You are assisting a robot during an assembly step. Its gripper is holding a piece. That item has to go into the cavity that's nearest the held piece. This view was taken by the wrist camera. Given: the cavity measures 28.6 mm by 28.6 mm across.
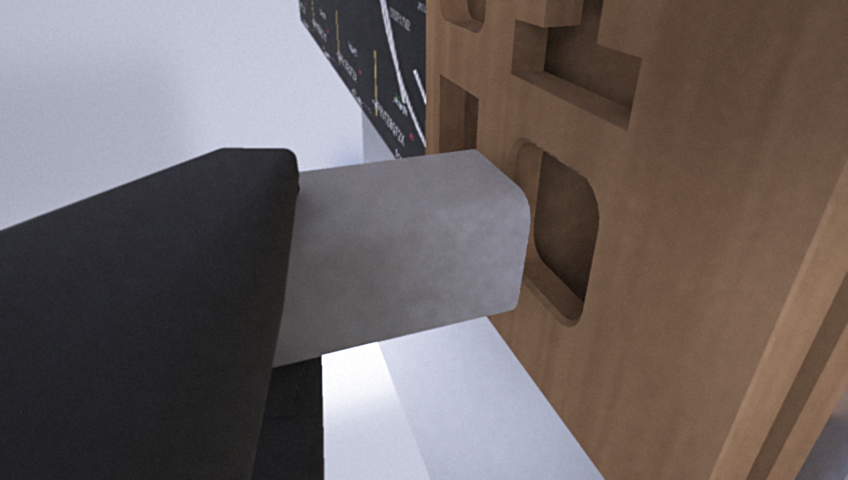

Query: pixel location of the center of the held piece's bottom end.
(491, 228)
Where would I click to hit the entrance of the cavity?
(542, 230)
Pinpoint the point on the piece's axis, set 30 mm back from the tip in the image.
(344, 255)
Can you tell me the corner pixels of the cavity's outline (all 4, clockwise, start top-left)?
(513, 134), (600, 193), (574, 334), (502, 255)
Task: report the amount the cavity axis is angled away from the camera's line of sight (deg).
61°
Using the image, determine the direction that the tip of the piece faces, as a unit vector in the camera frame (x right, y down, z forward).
[0.93, -0.17, 0.32]
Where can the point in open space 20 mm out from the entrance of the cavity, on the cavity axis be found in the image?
(445, 249)
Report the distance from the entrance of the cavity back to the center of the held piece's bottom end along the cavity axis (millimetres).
7 mm
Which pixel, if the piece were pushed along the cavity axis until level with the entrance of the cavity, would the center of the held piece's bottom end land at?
(522, 222)
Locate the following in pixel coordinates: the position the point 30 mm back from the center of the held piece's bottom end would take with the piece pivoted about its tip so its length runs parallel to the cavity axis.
(343, 255)
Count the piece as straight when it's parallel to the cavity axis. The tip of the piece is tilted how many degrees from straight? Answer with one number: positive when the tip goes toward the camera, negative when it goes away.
-2°
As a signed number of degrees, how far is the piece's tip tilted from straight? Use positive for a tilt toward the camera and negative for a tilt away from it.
-2°
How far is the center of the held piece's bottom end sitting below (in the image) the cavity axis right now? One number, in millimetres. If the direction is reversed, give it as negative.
-2
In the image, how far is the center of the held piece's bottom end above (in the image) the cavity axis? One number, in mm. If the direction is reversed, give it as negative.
2
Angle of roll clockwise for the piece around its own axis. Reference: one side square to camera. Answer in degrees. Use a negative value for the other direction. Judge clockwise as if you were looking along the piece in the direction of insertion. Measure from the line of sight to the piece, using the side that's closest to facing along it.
35
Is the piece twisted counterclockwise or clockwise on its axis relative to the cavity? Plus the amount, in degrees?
Clockwise, 2°
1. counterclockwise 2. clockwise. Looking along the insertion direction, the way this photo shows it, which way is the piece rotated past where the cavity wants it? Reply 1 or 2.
2
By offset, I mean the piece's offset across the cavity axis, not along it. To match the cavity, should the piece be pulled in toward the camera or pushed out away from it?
Pulled in
